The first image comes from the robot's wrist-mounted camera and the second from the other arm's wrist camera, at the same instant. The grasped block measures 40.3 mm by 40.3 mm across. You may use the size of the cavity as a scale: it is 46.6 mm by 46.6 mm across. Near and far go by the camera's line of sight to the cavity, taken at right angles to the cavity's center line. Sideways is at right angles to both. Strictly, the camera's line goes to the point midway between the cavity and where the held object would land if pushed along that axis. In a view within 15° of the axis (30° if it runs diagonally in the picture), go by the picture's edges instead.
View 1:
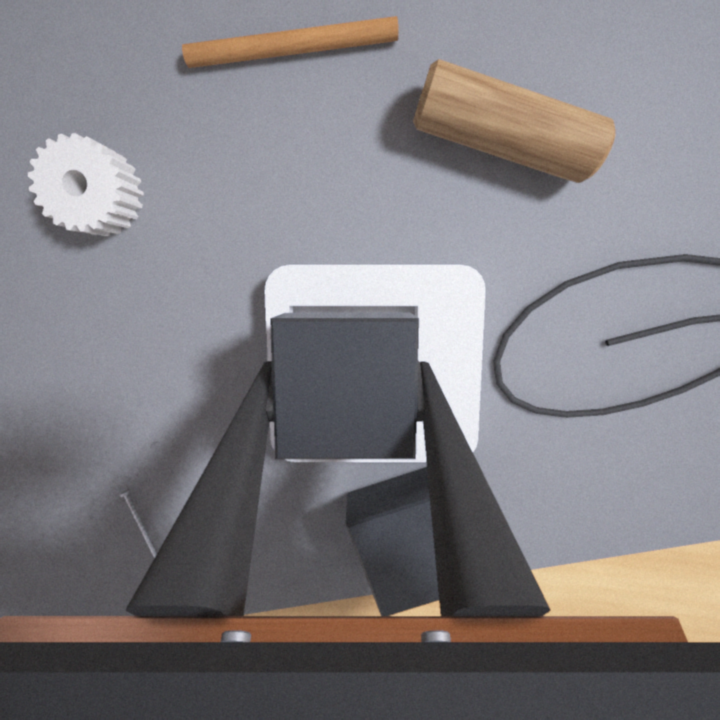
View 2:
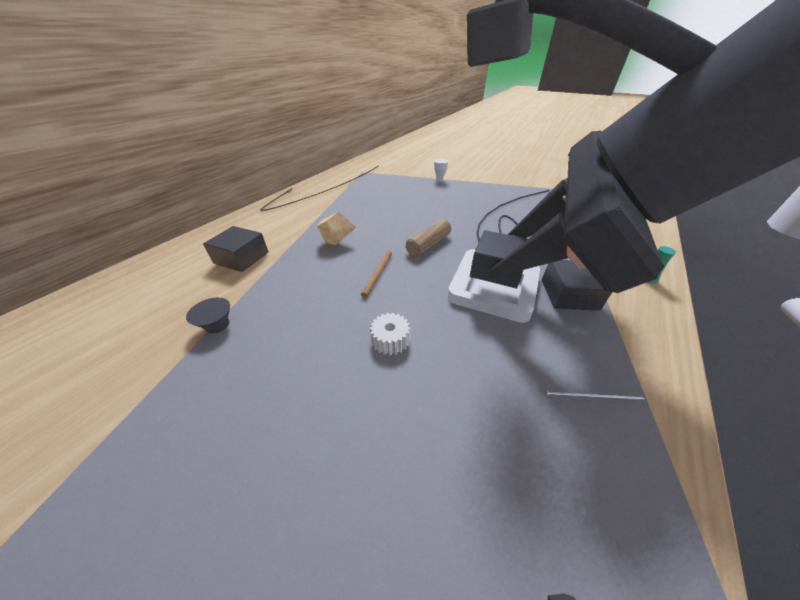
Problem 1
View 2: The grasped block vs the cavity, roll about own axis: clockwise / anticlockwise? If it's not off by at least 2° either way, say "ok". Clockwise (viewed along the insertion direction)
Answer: ok
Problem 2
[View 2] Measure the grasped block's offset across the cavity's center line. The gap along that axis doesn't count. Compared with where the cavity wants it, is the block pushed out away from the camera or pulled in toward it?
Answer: Pulled in
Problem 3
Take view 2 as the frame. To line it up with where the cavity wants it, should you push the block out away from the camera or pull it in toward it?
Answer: Push out
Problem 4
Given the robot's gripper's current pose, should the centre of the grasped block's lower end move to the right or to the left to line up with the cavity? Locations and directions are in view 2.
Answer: right
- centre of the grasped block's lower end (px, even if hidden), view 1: x=347, y=372
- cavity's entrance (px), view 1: x=353, y=369
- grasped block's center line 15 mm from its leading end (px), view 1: x=346, y=382
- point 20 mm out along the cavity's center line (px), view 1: x=353, y=381
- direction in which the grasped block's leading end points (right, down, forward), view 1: [0.00, -0.17, 0.99]
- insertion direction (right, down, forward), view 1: [0.00, -0.17, 0.99]
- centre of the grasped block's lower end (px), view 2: x=496, y=270
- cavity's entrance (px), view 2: x=495, y=282
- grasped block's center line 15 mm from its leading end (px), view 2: x=500, y=256
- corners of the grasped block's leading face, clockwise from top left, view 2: x=479, y=254, x=521, y=264, x=515, y=288, x=470, y=277
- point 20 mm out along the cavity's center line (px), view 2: x=500, y=264
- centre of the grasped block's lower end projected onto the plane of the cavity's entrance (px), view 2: x=493, y=282
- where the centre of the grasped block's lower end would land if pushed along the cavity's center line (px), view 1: x=348, y=364
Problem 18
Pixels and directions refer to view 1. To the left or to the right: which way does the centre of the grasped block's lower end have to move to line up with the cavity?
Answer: right
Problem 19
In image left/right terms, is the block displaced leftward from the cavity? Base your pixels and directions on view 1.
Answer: Yes
